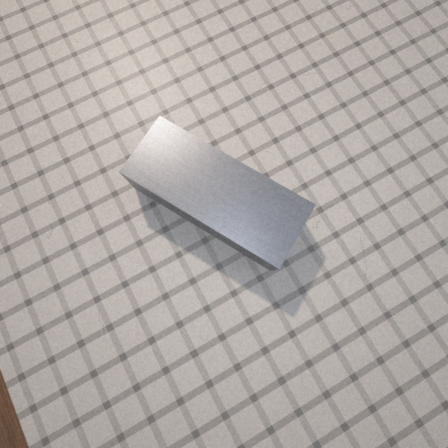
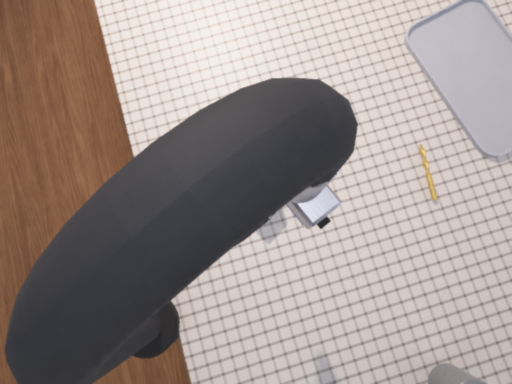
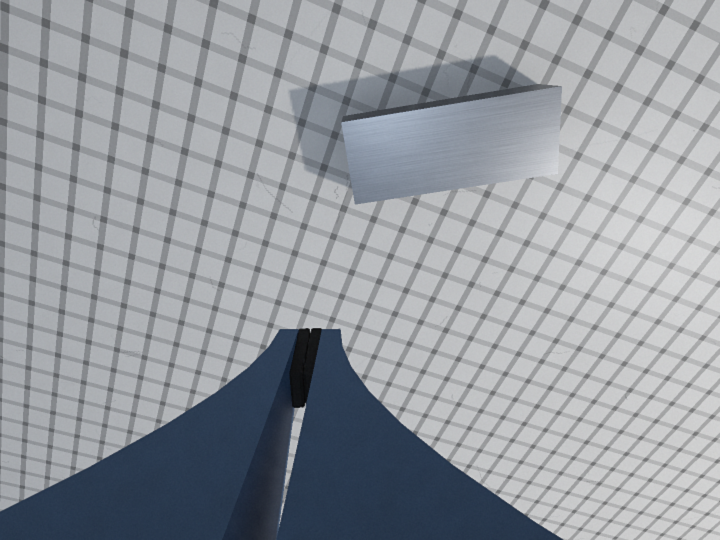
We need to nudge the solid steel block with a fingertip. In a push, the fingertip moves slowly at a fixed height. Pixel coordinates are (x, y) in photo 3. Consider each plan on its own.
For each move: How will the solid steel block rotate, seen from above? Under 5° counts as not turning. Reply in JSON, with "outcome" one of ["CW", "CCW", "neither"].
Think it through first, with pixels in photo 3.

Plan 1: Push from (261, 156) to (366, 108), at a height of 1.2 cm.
Center of mass: (446, 143)
Looking along the push, its line passes 3.3 cm left of the center of mass.
Pushing on the left turns it clockwise.
Answer: {"outcome": "CW"}

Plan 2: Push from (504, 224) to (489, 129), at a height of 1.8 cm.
Center of mass: (446, 143)
Looking along the push, its line passes 2.2 cm right of the center of mass.
Pushing on the right turns it counterclockwise.
Answer: {"outcome": "CCW"}

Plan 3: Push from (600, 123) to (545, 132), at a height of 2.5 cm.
Center of mass: (446, 143)
The line of the push goes through the center of mass.
That leaves almost no lever to turn it.
Answer: {"outcome": "neither"}
